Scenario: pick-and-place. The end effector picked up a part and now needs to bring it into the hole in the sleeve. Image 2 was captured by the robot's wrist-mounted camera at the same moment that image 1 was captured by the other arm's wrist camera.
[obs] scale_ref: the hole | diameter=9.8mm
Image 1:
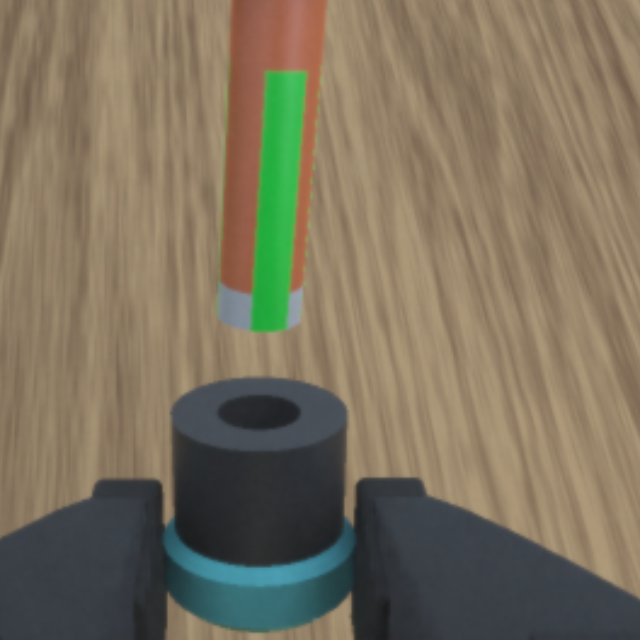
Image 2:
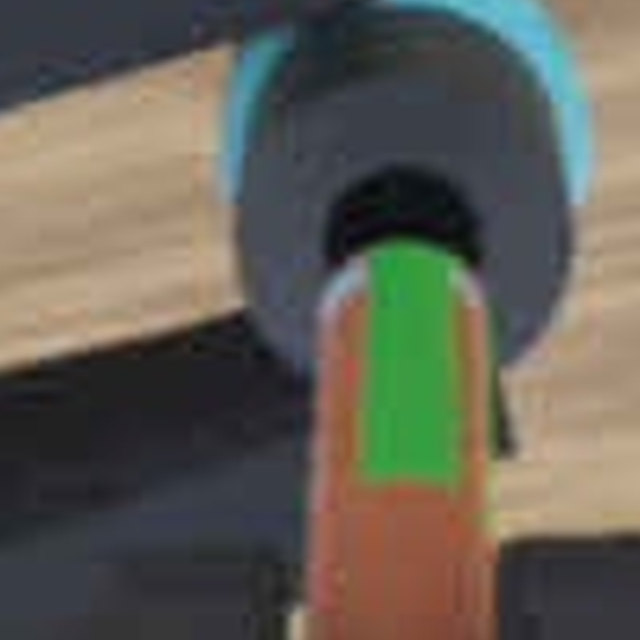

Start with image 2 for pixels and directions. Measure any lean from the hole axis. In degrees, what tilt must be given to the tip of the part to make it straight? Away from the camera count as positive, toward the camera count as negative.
+4.0°
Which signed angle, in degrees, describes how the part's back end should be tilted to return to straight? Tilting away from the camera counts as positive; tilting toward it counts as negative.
-4.0°
